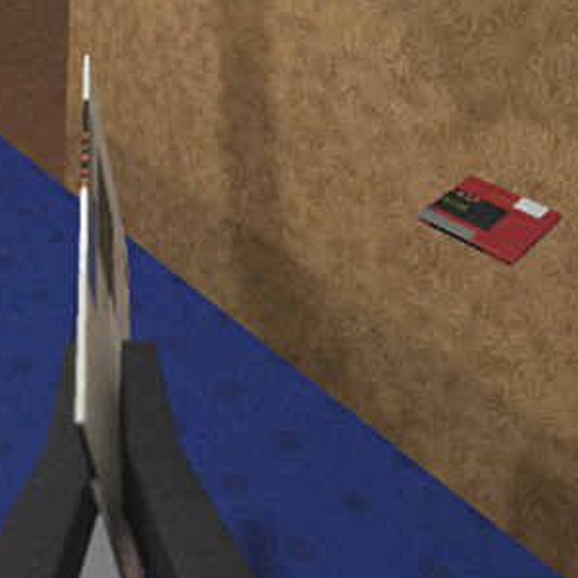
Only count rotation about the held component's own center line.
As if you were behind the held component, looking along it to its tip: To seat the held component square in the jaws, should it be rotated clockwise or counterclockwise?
clockwise
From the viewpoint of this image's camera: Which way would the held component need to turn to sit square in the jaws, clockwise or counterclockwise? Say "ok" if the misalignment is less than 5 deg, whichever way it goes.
clockwise
